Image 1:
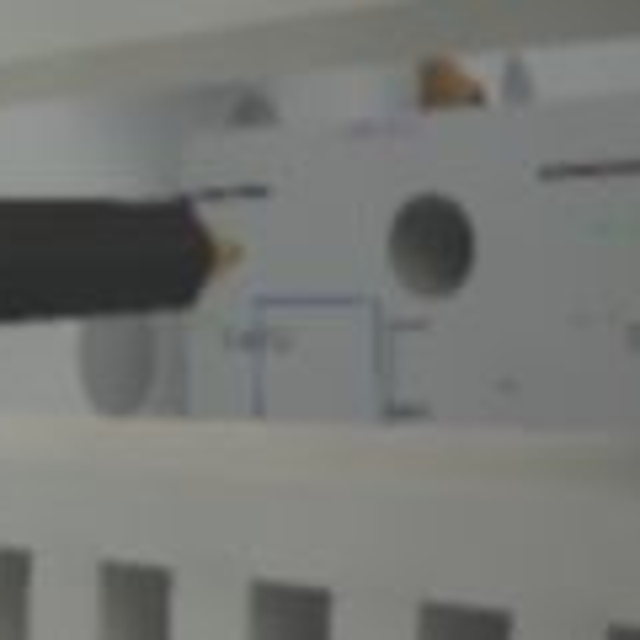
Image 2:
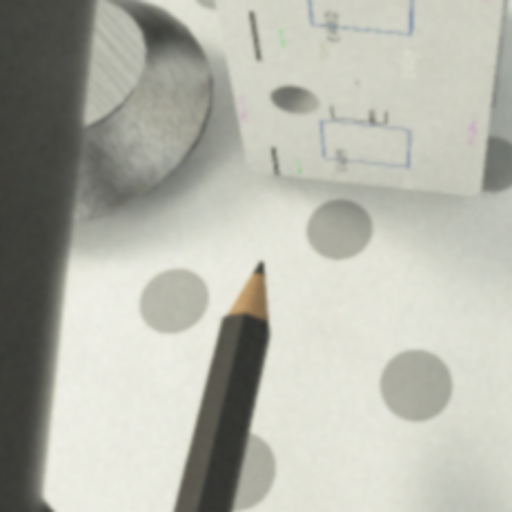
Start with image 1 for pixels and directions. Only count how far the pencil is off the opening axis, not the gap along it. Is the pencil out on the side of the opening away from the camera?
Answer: Yes

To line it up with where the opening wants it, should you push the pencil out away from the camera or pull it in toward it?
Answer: Pull in

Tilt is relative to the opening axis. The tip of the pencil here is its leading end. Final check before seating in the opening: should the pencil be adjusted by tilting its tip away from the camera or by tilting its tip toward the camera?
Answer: It should be adjusted by tilting its tip 4° toward the camera.

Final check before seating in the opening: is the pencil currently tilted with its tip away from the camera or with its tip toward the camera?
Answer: It is tilted with its tip 4° away from the camera.
